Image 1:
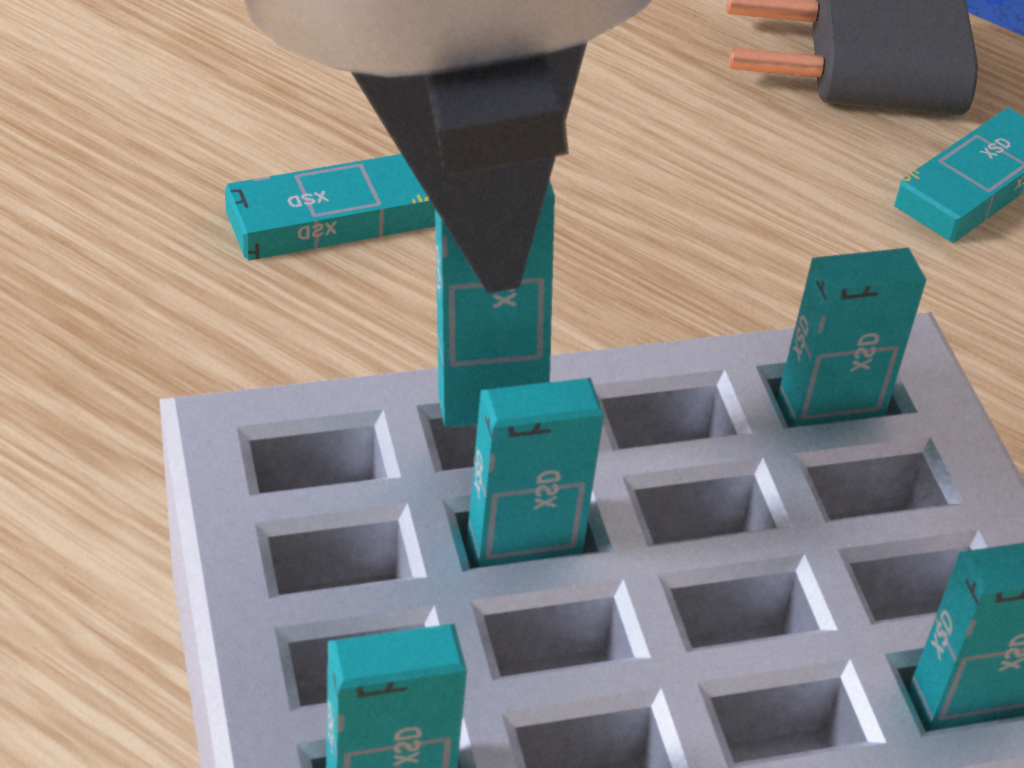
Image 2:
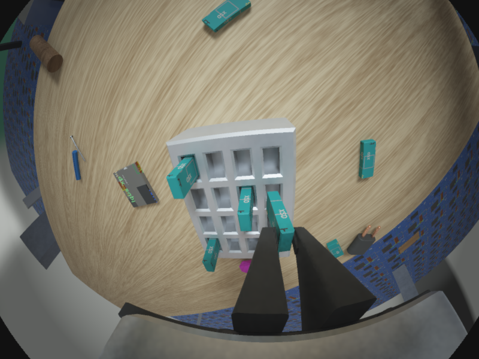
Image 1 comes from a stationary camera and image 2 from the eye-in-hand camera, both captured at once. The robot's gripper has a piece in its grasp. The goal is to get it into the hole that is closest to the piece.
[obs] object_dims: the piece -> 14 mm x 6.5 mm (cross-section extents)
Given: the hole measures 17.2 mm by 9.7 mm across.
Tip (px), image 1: [493, 411]
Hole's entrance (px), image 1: [497, 429]
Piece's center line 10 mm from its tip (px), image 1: [493, 351]
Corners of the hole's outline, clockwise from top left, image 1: [428, 411], [549, 397], [567, 448], [443, 463]
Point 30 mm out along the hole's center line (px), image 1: [514, 266]
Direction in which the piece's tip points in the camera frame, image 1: [-0.01, 0.79, 0.61]
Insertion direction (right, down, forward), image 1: [-0.08, 0.70, 0.71]
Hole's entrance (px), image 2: [273, 197]
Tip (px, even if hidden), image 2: [271, 200]
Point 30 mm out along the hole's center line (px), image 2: [276, 230]
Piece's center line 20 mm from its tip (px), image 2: [278, 220]
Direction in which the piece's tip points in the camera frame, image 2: [-0.04, -0.44, 0.90]
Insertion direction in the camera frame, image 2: [0.10, -0.49, 0.87]
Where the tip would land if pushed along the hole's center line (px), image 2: [271, 195]
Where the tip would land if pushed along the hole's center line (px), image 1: [490, 438]
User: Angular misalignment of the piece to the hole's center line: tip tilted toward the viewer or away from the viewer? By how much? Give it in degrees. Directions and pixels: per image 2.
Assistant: Away, 1°
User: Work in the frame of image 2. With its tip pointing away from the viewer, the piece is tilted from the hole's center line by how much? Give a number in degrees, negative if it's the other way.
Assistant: +1
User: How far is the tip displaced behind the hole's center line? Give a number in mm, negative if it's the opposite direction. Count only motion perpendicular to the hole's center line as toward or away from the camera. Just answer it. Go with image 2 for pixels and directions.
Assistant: -1
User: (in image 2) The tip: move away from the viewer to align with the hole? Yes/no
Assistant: Yes
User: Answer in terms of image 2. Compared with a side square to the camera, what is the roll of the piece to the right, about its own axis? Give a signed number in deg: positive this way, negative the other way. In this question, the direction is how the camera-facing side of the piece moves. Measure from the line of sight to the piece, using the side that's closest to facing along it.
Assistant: +19
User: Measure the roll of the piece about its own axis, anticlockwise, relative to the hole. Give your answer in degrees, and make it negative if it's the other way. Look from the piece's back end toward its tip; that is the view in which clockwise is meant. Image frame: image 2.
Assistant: -5
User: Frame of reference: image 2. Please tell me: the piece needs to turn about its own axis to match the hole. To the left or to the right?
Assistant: Left
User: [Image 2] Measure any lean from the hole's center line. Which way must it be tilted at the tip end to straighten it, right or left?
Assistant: right
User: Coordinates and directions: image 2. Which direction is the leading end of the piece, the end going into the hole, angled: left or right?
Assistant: left
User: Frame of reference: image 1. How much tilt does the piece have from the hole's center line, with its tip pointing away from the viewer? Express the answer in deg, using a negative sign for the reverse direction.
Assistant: -7
